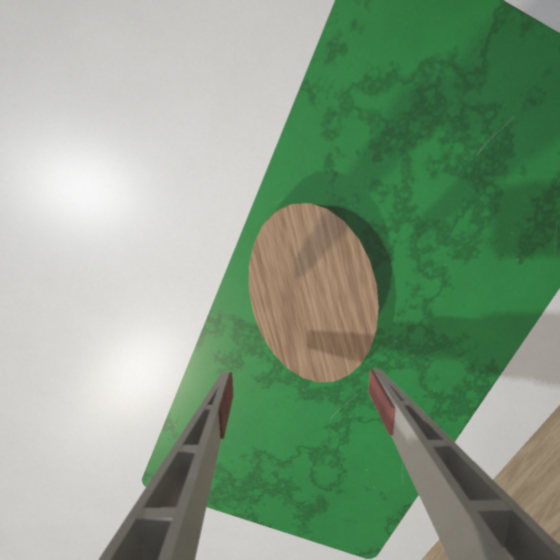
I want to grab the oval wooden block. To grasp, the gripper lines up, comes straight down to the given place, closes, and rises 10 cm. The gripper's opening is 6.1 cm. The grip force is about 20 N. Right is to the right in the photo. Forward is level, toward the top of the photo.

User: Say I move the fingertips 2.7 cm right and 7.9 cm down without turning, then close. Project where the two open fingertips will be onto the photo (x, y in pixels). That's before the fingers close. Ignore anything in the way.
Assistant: (287, 319) and (373, 318)

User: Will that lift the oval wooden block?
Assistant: No

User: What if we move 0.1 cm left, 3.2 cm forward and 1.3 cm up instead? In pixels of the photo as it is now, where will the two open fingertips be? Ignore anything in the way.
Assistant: (223, 328) and (383, 325)

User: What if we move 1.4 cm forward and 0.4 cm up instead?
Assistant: (230, 359) and (374, 357)

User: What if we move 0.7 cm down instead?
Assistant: (235, 375) and (364, 372)

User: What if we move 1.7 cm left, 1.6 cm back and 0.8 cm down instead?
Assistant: (201, 404) and (326, 401)

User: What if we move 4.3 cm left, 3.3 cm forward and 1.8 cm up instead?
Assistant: (102, 332) and (271, 329)

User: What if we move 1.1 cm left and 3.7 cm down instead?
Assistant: (222, 346) and (329, 344)

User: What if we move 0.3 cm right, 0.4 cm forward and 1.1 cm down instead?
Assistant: (242, 363) and (369, 360)

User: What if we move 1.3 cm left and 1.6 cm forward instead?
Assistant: (202, 352) and (342, 349)
